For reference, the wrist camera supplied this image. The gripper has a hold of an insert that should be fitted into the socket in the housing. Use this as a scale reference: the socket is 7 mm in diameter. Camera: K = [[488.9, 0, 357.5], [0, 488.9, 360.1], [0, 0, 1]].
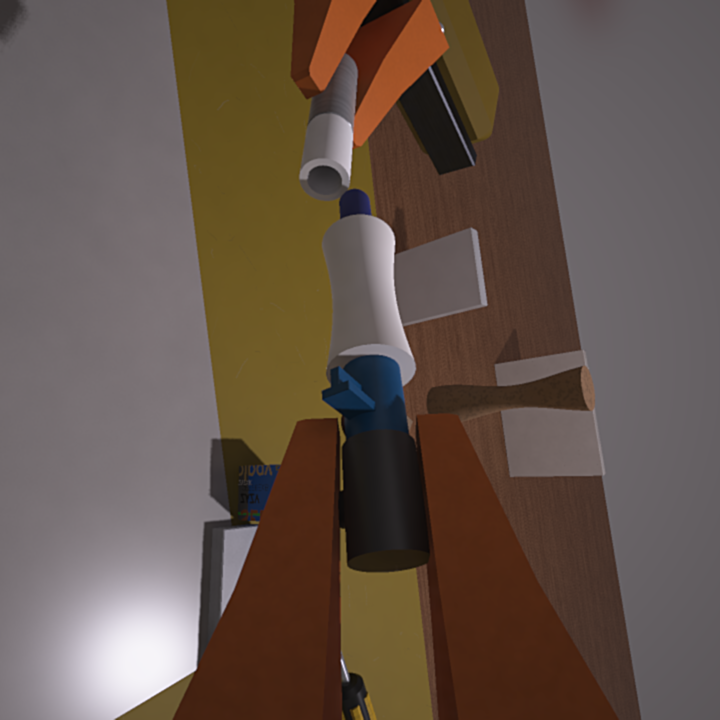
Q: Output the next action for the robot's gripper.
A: Swing the insert's rear end 5 deg to the left and 5 deg away from the viewer, pivoting on its leading end. Move the insert 6 mm to the left and 3 mm toward the viewer. Then push it straight in.
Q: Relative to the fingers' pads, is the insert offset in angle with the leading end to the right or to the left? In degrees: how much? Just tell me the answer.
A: 3 deg left
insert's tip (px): [354, 200]
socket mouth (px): [324, 180]
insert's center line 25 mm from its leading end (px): [362, 288]
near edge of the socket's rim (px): [325, 165]
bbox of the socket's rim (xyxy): [306, 165, 342, 194]
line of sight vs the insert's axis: 35 deg
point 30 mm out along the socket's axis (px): [311, 298]
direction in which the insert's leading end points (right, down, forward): [-0.06, -0.80, 0.59]
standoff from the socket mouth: 1 mm
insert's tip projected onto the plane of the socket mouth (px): [354, 195]
